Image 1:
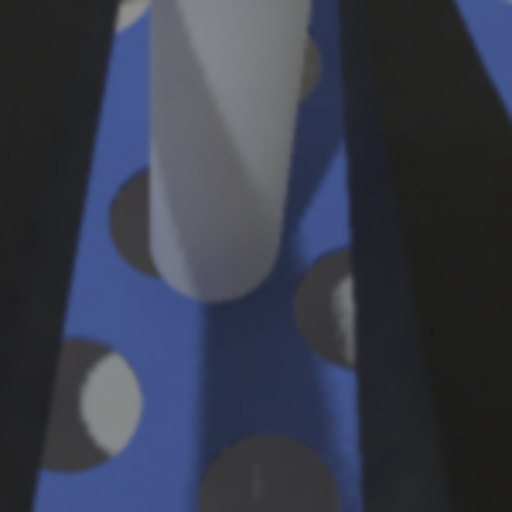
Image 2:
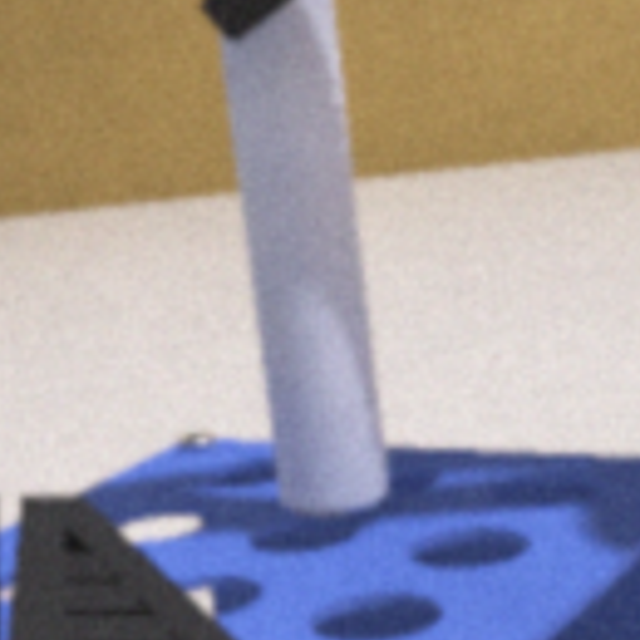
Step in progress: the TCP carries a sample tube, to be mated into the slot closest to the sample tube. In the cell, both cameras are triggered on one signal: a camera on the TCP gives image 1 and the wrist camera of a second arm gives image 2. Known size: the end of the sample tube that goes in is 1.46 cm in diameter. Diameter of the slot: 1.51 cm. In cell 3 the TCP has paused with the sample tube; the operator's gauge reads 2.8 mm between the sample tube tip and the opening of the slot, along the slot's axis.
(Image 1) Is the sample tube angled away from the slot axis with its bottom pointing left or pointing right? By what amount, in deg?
0°
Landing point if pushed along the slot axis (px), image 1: (213, 254)
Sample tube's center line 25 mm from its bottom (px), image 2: (312, 317)
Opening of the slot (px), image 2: (302, 534)
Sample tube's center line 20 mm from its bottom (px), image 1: (219, 162)
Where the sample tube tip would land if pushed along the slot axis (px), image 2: (337, 520)
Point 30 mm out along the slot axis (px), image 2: (273, 312)

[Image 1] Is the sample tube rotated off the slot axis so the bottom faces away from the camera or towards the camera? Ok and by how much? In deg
0°
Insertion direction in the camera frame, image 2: [0.15, 0.97, 0.21]
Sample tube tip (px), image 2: (335, 500)
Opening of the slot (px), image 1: (173, 218)

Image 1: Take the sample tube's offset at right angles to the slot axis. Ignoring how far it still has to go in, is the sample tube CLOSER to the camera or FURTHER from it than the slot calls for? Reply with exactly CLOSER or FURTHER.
CLOSER
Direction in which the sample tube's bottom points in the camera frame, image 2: [0.15, 0.97, 0.21]
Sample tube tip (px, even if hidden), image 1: (214, 243)
